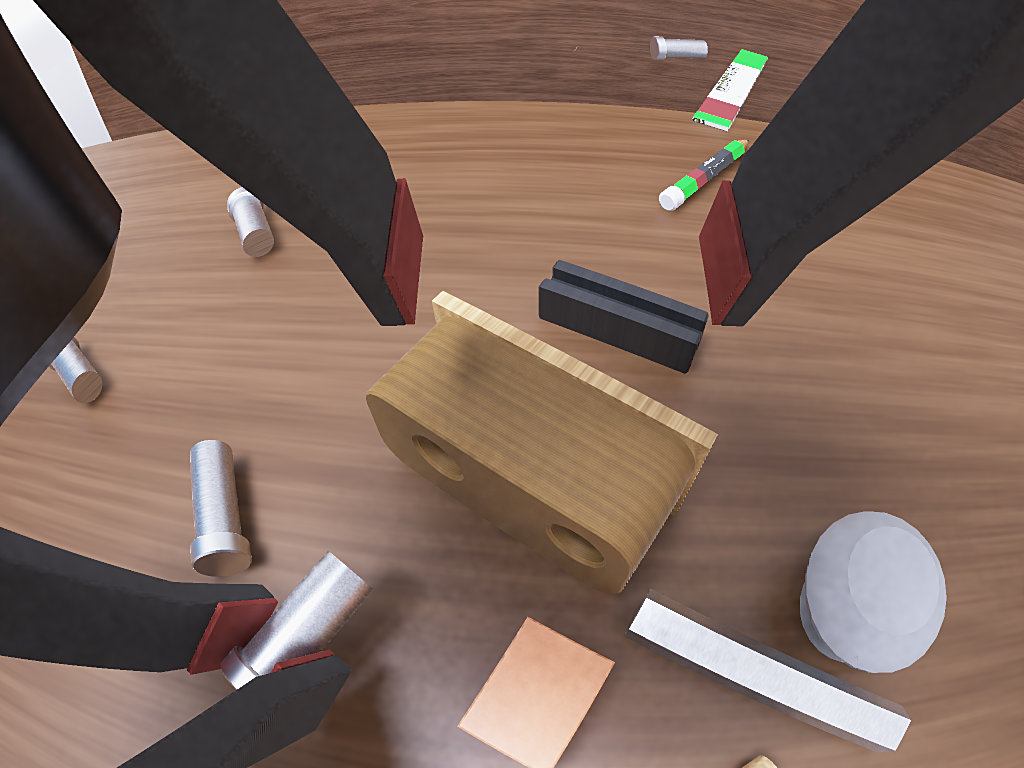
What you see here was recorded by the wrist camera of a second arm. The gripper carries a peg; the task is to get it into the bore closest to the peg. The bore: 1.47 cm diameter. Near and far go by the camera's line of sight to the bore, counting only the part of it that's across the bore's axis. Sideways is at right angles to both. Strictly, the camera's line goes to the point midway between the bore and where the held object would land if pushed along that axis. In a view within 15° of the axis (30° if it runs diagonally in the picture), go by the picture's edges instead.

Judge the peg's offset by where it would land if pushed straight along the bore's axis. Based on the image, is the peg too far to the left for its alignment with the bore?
No
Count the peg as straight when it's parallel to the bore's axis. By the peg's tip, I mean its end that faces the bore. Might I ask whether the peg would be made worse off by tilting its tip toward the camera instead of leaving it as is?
Yes
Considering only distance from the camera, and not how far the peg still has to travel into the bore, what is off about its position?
It is too close to the camera
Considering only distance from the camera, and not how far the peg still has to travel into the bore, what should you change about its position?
Move it farther from the camera
